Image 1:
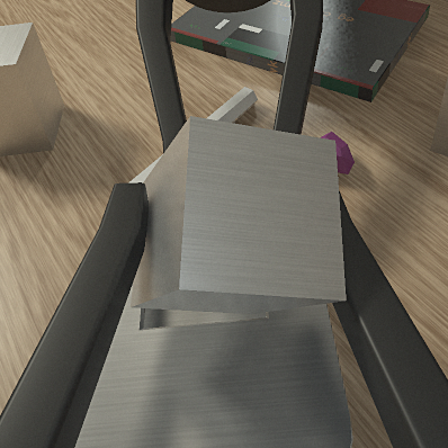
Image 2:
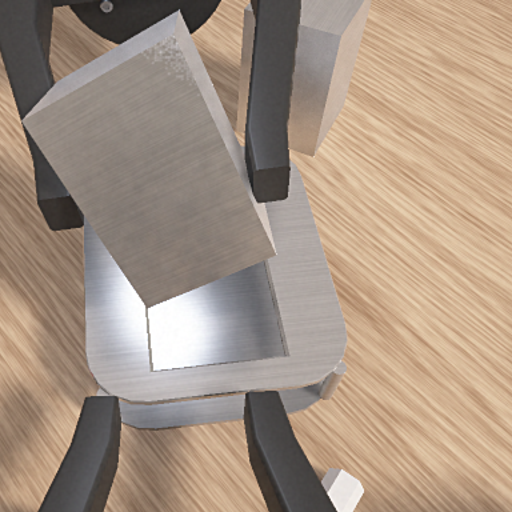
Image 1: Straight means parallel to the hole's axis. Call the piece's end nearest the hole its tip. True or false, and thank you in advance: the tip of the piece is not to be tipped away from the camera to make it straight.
True
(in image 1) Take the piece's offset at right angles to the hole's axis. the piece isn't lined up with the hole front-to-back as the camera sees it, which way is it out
forward, toward the camera
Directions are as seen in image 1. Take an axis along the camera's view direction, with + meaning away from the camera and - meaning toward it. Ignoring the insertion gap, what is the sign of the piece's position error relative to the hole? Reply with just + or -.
-
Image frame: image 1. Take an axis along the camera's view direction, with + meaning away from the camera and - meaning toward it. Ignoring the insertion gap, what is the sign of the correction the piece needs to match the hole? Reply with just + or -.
+
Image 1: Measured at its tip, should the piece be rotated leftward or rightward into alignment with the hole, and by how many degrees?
Rightward, 18°
